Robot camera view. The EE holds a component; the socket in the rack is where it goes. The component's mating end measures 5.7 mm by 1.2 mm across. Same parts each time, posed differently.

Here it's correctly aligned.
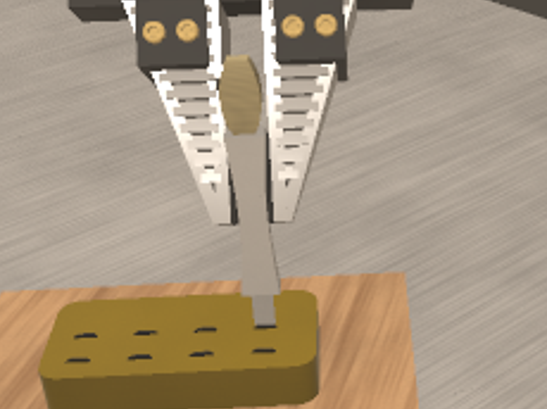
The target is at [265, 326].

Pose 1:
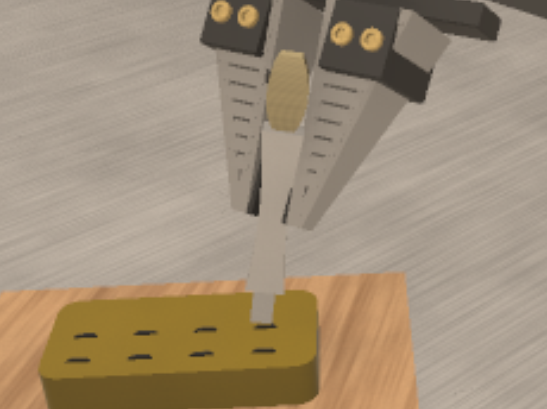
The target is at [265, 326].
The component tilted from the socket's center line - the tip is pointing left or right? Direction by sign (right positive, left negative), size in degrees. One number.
-10

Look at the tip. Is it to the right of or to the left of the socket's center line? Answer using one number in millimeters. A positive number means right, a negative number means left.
-1.1

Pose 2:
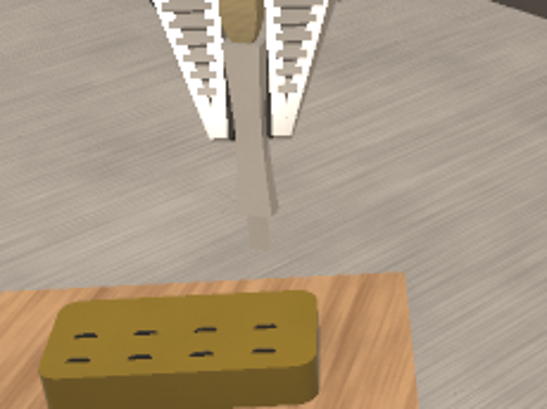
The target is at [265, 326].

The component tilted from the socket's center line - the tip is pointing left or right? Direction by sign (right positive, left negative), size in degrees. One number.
-1

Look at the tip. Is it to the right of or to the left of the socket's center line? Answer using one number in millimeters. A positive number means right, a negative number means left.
0.9

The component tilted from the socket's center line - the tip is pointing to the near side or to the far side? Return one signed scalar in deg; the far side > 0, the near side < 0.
-3

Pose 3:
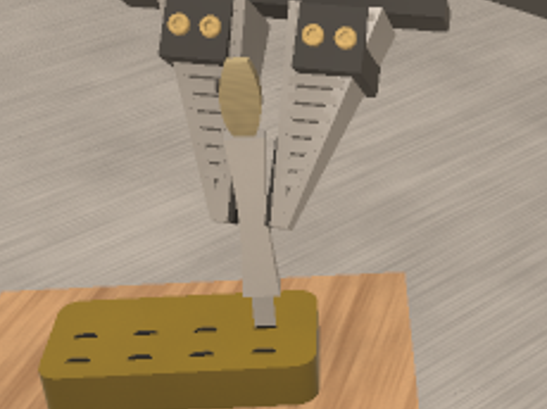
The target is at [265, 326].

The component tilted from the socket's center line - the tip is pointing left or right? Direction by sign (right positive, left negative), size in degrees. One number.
0

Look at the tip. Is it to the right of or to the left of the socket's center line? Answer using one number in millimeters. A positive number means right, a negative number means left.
0.0

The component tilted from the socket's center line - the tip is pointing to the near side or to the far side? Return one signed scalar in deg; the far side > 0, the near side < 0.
0

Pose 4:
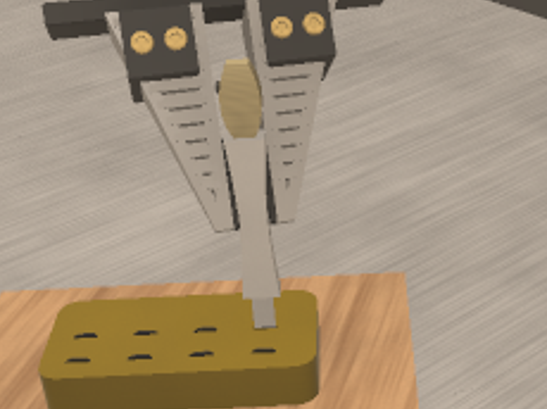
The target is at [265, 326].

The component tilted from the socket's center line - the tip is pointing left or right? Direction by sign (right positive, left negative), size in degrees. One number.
0

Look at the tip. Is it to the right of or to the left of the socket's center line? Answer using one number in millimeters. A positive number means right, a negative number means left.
0.0

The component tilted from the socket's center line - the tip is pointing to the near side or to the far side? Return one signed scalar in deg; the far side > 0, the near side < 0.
0

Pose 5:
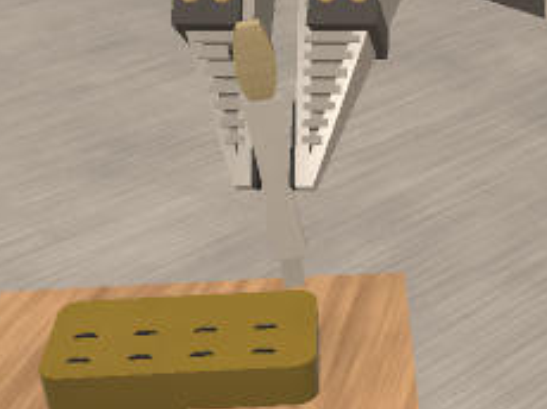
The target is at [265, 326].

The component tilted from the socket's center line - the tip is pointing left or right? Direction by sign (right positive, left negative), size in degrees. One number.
4

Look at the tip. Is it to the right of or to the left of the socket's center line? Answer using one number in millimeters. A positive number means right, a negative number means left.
8.8

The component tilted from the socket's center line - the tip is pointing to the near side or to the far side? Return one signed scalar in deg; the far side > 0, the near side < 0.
3

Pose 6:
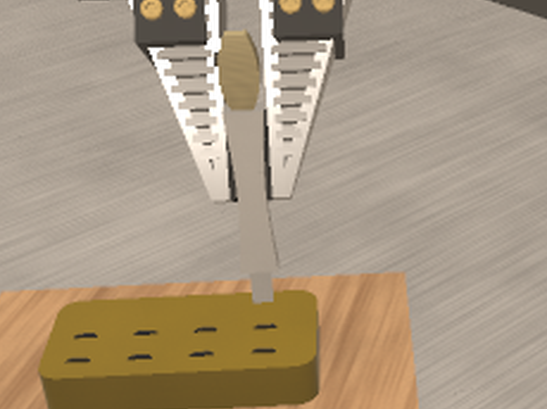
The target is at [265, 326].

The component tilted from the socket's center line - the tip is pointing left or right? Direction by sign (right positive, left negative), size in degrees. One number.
0

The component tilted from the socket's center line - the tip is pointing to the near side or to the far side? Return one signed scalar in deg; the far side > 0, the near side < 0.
0

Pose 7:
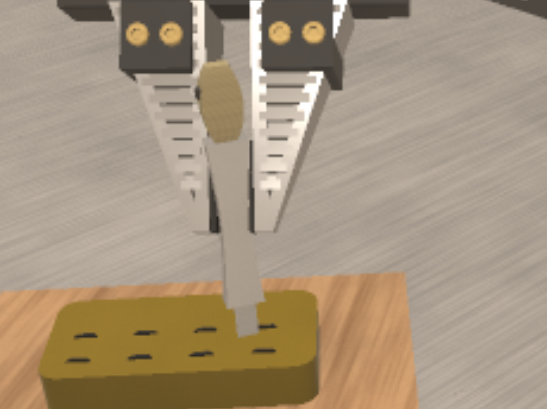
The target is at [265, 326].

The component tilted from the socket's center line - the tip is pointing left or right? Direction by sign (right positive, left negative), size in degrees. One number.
0

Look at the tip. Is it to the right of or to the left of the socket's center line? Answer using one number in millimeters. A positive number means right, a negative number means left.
-4.8

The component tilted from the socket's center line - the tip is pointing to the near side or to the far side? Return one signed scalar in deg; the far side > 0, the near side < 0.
0
